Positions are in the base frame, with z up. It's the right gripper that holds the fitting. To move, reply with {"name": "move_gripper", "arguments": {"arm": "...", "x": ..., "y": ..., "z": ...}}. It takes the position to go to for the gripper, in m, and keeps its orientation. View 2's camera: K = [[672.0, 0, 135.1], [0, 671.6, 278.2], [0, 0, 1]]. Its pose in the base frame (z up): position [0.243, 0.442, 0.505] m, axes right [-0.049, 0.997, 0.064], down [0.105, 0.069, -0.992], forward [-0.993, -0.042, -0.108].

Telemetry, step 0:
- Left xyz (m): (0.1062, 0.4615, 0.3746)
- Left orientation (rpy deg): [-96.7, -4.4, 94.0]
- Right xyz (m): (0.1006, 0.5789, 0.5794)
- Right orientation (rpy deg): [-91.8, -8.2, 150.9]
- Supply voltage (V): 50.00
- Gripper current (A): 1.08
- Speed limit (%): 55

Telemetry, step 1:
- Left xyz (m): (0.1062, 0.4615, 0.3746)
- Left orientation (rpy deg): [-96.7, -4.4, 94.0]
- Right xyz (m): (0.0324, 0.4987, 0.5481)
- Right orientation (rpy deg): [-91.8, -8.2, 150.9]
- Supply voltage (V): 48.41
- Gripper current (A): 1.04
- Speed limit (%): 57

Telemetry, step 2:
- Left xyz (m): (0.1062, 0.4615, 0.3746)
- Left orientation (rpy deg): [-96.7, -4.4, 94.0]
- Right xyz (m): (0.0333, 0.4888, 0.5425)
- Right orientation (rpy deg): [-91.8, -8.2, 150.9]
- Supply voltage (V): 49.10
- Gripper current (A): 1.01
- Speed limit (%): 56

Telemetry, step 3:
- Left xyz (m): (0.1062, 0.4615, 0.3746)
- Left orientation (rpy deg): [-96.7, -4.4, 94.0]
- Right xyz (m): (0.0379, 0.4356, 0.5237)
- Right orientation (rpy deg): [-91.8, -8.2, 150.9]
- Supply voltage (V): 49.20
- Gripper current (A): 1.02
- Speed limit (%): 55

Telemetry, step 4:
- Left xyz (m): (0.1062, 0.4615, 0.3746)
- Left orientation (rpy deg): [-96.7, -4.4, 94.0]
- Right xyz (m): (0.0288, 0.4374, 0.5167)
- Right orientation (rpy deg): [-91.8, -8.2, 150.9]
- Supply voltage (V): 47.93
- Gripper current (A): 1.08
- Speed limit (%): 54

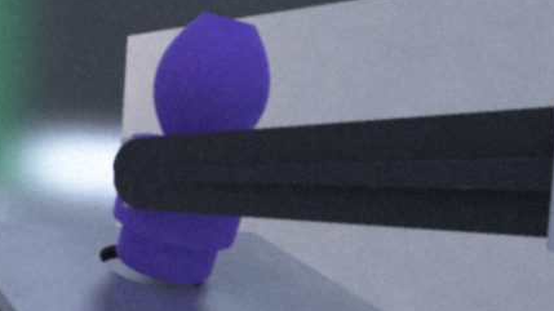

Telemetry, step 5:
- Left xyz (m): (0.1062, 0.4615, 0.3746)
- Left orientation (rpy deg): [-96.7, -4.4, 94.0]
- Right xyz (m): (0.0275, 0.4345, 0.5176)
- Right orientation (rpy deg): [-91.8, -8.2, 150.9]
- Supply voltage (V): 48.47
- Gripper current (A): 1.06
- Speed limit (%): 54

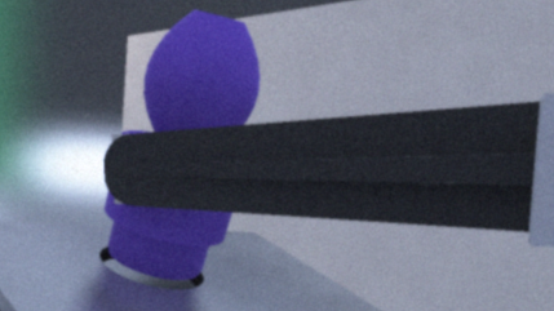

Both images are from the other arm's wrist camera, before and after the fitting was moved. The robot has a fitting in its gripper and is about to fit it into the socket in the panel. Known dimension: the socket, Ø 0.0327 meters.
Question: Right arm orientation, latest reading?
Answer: [-91.8, -8.2, 150.9]
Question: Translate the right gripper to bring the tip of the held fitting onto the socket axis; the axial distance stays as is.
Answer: {"name": "move_gripper", "arguments": {"arm": "right", "x": 0.0301, "y": 0.4341, "z": 0.5170}}
